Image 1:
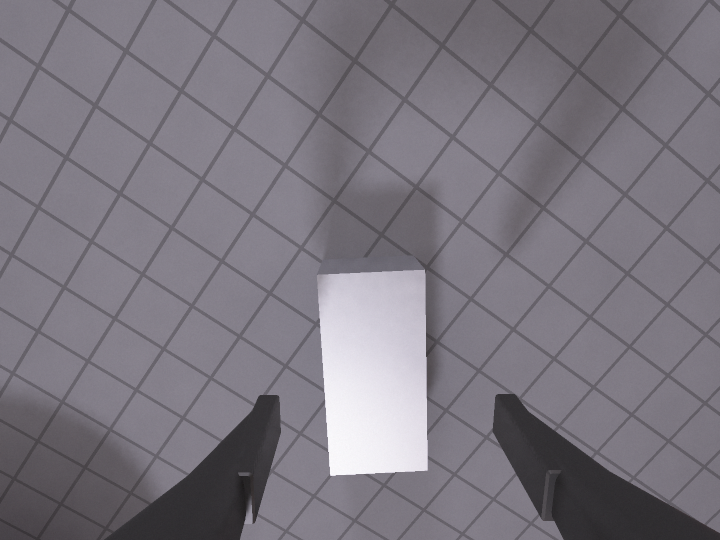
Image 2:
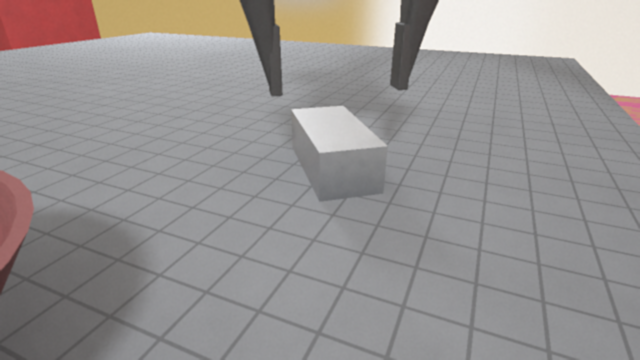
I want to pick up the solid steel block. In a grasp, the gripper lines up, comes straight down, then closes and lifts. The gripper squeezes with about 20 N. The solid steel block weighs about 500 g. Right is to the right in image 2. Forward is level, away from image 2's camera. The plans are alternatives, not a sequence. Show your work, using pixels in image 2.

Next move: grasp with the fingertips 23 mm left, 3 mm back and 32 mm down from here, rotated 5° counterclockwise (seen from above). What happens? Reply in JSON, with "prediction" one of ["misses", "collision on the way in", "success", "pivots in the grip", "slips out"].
Open fingertips: (241, 153) and (347, 142)
Their height above the table: 14 mm
Way in: a finger hits the solid steel block at (353, 118).
Answer: {"prediction": "collision on the way in"}

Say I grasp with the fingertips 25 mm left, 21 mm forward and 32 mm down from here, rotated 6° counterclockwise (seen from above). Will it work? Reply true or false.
Open fingertips: (246, 138) and (342, 128)
Their height above the table: 14 mm
Way in: a finger hits the solid steel block at (345, 107).
Answer: false

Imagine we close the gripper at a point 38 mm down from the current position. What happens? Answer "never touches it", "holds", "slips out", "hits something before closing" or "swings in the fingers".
Open fingertips: (284, 160) and (387, 152)
Their height above the table: 8 mm
Way in: clear.
The fingers overlap it by 18 mm from their tips.
Width at the pads: 33 mm
Once gripped, the pads press on it head-on.
Weight: about 500 g
Center of mass: (332, 147), 1 mm horizontally from the middle of where it's gripped
The pads can hold that.
Answer: holds

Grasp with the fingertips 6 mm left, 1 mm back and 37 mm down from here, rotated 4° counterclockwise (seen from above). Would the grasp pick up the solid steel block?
Open fingertips: (274, 160) and (376, 149)
Their height above the table: 9 mm
Way in: clear.
The fingers overlap it by 17 mm from their tips.
Width at the pads: 33 mm
Once gripped, the pads press on it head-on.
Weight: about 500 g
Center of mass: (332, 147), 1 mm horizontally from the middle of where it's gripped
The pads can hold that.
Answer: Yes.

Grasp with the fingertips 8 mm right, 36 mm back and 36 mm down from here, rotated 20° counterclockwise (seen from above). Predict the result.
Open fingertips: (302, 198) and (403, 168)
Their height above the table: 10 mm
Way in: clear.
The fingers overlap it by 16 mm from their tips.
They meet a corner or a slope.
That's too steep for friction to hold.
Answer: It slips out as the fingers close.

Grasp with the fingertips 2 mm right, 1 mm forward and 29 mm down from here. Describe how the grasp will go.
Open fingertips: (287, 145) and (392, 138)
Their height above the table: 17 mm
Way in: clear.
The fingers overlap it by 10 mm from their tips.
Width at the pads: 33 mm
Once gripped, the pads press on it head-on.
Weight: about 500 g
Center of mass: (332, 147), 1 mm horizontally from the middle of where it's gripped
The pads can hold that.
Answer: It's held firmly, and lifts cleanly.

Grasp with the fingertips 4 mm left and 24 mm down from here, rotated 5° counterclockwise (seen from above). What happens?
Open fingertips: (277, 138) and (381, 127)
Their height above the table: 22 mm
Way in: clear.
The fingers overlap it by 4 mm from their tips.
Width at the pads: 33 mm
Once gripped, the pads press on it head-on.
Weight: about 500 g
Center of mass: (332, 147), 0 mm horizontally from the middle of where it's gripped
The pads can hold that.
Answer: It's held firmly, and lifts cleanly.

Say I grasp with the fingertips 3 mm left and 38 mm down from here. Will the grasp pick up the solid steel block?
Open fingertips: (280, 159) and (383, 151)
Their height above the table: 8 mm
Way in: clear.
The fingers overlap it by 18 mm from their tips.
Width at the pads: 34 mm
Once gripped, the pads press on it head-on.
Weight: about 500 g
Center of mass: (332, 147), 1 mm horizontally from the middle of where it's gripped
The pads can hold that.
Answer: Yes
